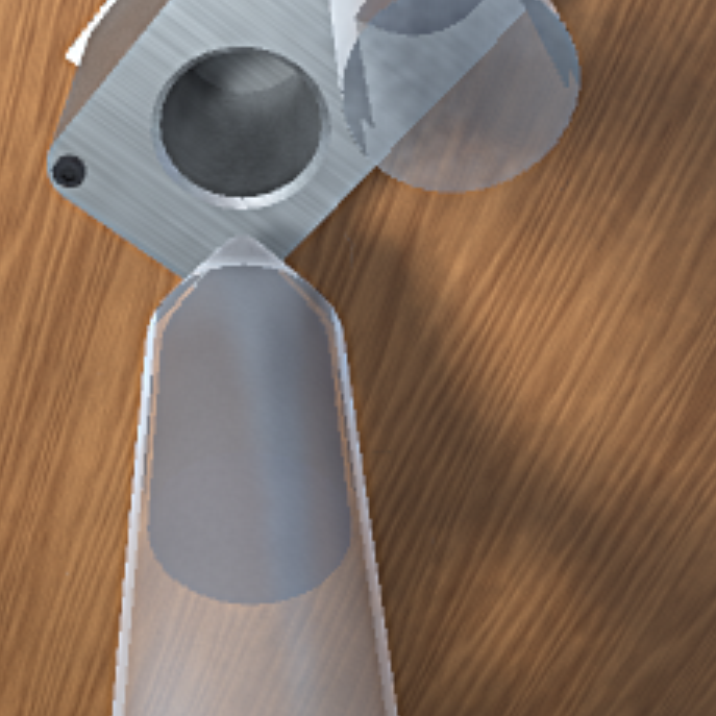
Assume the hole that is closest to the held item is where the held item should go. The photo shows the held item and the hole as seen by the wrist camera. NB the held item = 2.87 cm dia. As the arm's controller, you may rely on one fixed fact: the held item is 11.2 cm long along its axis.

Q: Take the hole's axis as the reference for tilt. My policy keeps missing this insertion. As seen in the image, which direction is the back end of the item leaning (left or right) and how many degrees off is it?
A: Right, 1.8 degrees

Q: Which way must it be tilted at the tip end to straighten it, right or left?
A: right

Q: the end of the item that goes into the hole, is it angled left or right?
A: left

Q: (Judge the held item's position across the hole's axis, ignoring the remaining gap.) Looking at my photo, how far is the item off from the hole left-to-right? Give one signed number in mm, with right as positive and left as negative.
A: +1.2 mm

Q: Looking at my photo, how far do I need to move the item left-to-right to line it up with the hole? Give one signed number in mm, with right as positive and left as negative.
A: -1.2 mm

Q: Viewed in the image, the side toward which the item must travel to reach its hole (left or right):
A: Left

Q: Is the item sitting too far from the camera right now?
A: Yes
